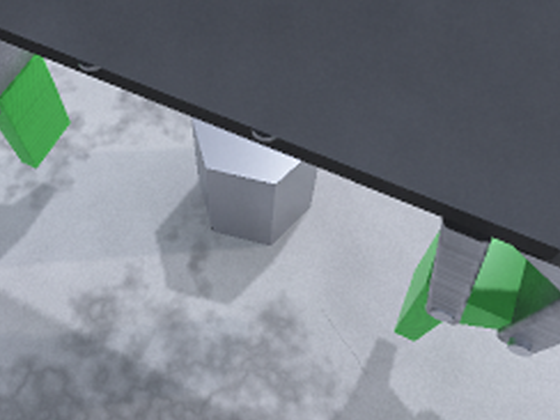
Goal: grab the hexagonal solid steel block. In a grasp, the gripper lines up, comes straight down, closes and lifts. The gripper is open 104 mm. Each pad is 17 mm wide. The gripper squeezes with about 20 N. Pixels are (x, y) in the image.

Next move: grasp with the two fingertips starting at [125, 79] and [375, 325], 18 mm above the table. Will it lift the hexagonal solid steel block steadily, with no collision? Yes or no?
Yes
